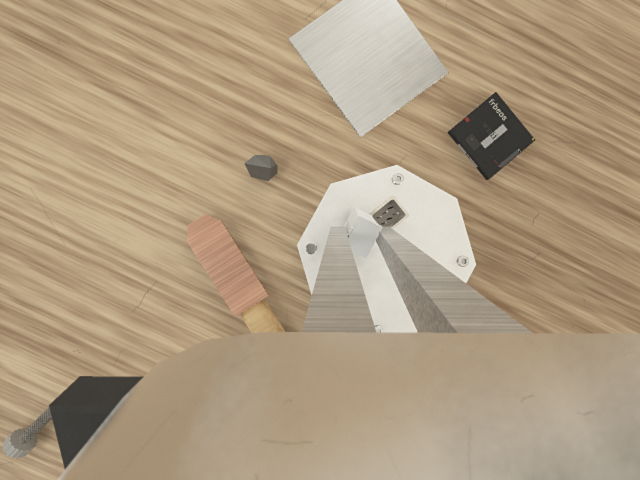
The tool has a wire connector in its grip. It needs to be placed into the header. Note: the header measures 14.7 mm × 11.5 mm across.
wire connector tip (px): (356, 223)
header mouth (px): (389, 215)
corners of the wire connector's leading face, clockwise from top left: (353, 206), (372, 215), (360, 239), (341, 230)
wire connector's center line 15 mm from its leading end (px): (359, 230)
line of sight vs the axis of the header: 14.1°
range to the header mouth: 18.6 cm
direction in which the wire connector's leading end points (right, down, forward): [0.01, -0.26, 0.96]
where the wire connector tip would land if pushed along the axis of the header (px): (356, 223)
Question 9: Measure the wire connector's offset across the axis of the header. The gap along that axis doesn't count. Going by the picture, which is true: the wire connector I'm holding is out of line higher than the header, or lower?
lower
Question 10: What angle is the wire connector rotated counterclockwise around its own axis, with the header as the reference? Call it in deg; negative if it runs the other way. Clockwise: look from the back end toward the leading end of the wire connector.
26.1
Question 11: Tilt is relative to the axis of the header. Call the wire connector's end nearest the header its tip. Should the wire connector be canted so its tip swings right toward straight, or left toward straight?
Left
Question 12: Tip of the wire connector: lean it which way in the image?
Left
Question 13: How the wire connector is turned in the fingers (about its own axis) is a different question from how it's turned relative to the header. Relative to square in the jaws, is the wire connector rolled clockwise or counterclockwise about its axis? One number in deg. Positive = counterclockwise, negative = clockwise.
-25.5
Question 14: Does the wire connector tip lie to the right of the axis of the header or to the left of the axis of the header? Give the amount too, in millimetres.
17.4 mm left
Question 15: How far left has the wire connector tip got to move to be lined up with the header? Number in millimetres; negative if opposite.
-17.4
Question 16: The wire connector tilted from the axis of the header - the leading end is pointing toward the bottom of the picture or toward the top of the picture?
up
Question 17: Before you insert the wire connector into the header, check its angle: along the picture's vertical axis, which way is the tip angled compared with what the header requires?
Up
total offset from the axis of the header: 17.9 mm
